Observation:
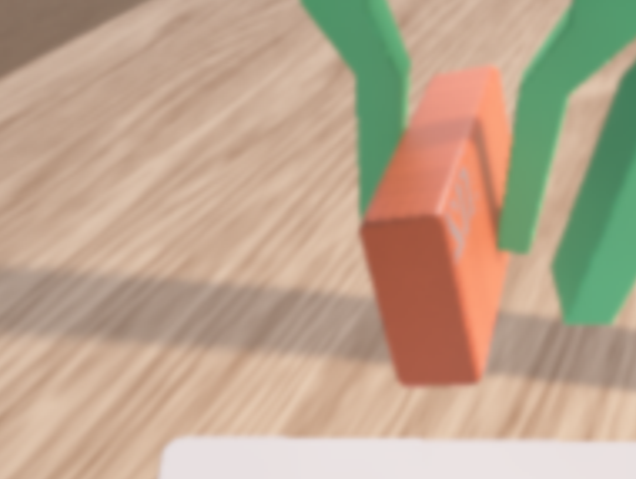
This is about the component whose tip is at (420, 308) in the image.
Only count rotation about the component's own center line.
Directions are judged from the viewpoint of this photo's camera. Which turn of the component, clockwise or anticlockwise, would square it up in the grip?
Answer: Clockwise
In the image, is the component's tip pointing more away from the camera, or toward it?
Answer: Toward
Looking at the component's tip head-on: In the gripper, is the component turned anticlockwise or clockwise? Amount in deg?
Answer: Anticlockwise, 16°
